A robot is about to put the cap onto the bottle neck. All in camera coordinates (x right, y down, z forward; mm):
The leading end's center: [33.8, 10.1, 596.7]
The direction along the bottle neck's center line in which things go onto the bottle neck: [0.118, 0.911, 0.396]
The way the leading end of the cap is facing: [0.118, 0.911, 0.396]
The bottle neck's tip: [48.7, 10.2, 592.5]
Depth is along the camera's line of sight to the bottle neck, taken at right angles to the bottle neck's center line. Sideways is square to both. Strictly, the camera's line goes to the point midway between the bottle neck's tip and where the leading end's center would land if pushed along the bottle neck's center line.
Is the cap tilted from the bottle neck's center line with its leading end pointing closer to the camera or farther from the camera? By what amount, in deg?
0 deg

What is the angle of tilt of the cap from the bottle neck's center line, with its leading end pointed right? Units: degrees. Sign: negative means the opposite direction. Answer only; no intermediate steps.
0

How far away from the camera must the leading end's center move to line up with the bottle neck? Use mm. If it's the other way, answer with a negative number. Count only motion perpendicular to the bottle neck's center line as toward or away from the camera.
-3.6

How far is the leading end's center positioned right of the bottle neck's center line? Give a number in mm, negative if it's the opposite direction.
-15.1
